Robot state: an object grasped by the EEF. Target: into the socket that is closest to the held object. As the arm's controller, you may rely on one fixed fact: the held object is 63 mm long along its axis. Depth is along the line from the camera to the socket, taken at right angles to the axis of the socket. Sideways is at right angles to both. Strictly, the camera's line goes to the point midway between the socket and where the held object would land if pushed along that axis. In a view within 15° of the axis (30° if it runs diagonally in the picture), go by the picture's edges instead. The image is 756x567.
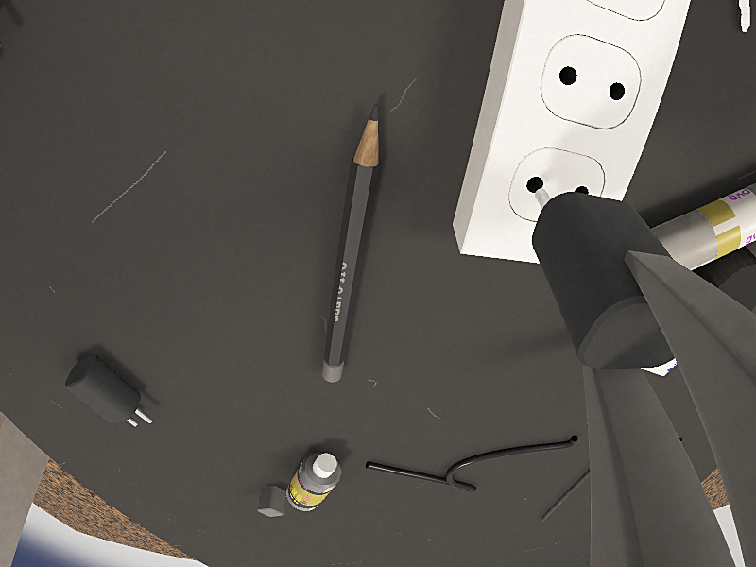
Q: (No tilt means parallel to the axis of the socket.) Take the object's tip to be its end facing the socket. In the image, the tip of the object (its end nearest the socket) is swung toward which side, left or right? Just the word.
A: right

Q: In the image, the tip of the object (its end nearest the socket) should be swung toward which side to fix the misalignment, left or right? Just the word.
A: left
